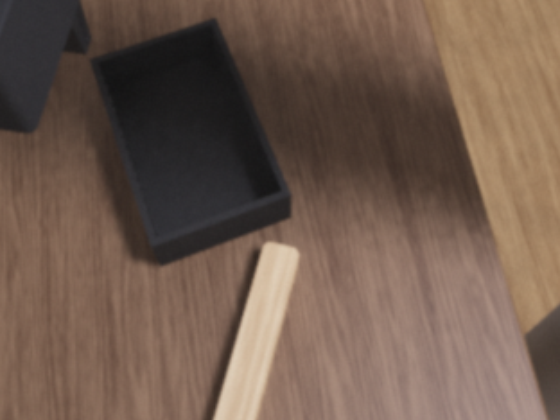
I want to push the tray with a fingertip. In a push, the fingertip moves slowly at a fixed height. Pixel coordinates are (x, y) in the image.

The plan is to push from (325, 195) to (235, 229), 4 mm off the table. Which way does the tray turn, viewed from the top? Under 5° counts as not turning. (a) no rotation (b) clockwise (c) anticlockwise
b
